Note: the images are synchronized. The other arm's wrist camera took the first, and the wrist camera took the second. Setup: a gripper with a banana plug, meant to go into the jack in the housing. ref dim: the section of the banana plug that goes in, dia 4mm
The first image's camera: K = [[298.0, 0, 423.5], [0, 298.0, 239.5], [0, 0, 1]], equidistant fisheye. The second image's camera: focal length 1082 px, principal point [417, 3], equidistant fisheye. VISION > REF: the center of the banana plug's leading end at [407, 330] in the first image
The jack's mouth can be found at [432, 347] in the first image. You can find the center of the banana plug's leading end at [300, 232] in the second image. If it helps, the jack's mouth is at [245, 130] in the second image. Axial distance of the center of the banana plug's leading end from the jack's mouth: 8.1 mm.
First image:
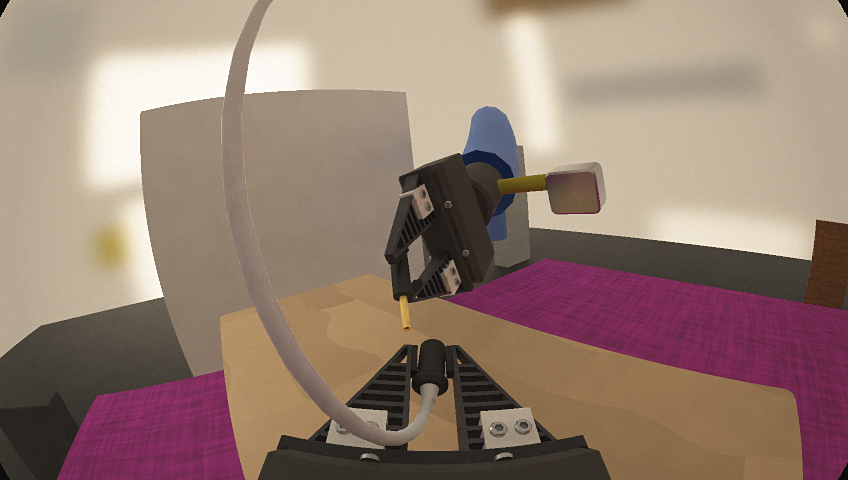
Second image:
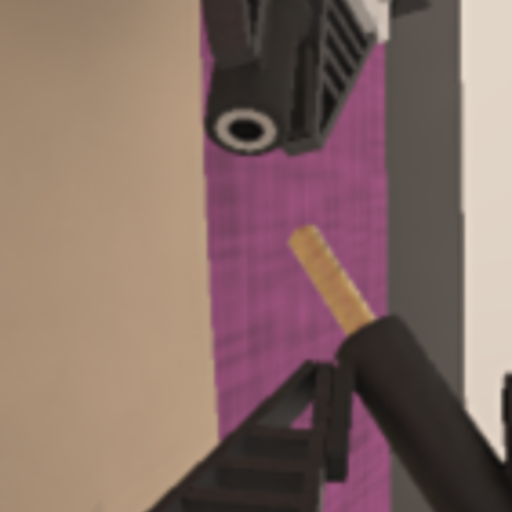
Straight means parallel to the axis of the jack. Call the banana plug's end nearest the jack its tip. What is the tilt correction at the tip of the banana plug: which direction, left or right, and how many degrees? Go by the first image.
Left, 15°

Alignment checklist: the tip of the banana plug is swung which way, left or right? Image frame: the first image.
right

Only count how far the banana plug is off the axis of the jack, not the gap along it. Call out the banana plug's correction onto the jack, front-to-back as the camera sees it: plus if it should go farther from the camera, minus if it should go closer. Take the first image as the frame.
+1 mm

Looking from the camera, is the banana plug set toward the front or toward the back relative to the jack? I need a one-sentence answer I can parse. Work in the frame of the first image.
It is set toward the front.

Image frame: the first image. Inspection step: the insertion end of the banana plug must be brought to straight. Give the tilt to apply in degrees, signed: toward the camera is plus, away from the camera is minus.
26°

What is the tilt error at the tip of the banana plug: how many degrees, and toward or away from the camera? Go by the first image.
26° away from the camera
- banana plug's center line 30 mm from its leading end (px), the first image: [400, 276]
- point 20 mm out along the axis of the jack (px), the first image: [434, 320]
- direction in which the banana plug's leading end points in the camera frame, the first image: [0.14, 0.74, -0.65]
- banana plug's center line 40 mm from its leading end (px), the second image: [469, 488]
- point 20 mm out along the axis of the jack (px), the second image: [230, 260]
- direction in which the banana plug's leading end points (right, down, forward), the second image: [-0.51, -0.60, 0.61]
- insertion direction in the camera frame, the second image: [-0.02, -0.66, 0.75]
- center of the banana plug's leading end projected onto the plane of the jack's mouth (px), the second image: [303, 183]
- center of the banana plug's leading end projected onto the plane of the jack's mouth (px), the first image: [404, 341]
